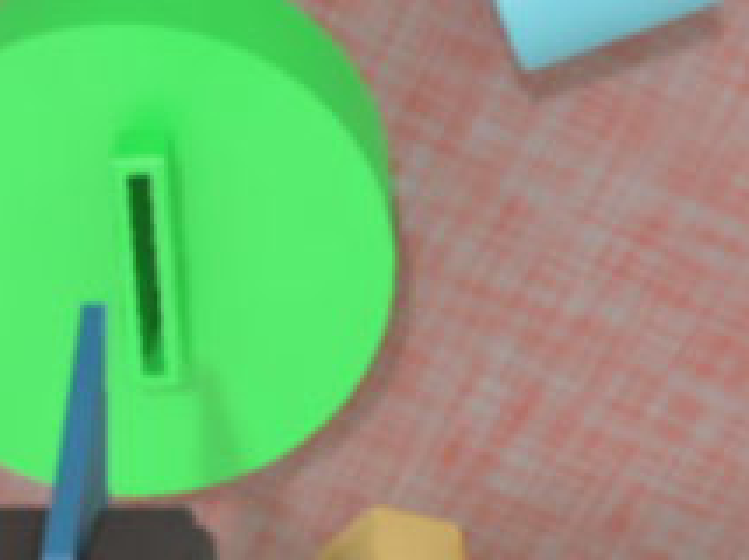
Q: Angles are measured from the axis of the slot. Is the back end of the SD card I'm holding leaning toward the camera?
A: Yes.
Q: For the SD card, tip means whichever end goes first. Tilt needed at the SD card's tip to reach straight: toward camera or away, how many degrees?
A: Toward, 4°
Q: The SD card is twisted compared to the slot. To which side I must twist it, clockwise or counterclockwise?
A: Counterclockwise
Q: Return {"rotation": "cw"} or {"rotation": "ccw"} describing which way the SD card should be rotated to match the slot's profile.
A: {"rotation": "ccw"}
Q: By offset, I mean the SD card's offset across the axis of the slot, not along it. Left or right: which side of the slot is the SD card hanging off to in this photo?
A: left
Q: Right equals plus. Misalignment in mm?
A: -2 mm
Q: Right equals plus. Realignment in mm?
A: 2 mm
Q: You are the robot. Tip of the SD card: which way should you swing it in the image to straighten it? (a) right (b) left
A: a
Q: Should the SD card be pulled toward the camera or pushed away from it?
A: pushed
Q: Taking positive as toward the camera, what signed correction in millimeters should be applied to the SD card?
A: -6 mm
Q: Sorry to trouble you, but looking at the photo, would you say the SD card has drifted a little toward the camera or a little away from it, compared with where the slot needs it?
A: toward
